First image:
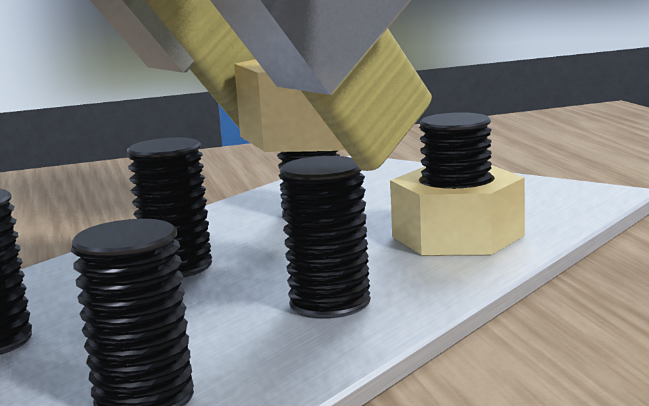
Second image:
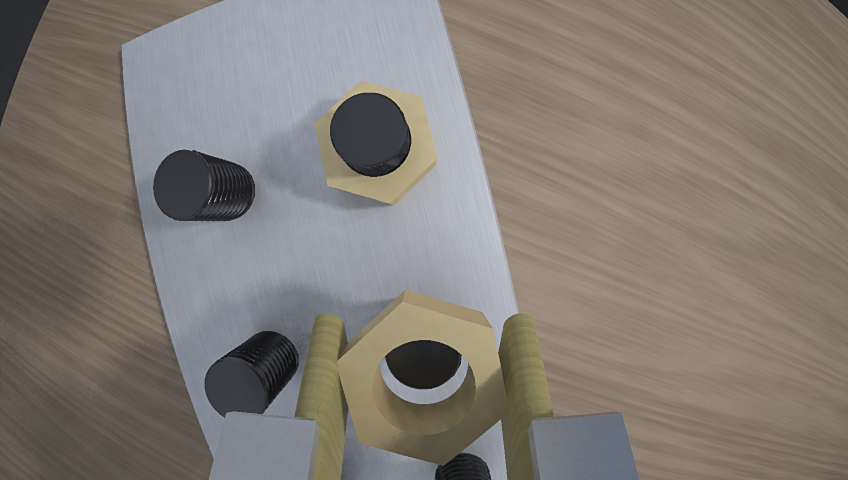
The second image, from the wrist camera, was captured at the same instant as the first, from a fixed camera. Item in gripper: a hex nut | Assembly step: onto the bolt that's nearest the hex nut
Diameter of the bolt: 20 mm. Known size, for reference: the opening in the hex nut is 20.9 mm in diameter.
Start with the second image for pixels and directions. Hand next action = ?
It's lined up and straight, so guide it straight on.
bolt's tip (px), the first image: (321, 164)
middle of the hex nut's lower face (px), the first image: (319, 135)
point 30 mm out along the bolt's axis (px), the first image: (313, 32)
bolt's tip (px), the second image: (423, 355)
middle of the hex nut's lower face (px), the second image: (423, 363)
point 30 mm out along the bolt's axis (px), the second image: (422, 400)
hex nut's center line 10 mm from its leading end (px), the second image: (423, 377)
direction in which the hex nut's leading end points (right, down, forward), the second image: [0.00, -0.04, 1.00]
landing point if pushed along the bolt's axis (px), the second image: (423, 355)
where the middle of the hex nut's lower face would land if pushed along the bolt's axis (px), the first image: (321, 165)
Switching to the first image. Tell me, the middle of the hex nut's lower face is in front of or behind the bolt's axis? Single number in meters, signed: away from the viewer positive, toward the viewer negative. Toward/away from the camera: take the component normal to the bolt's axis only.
-0.0002
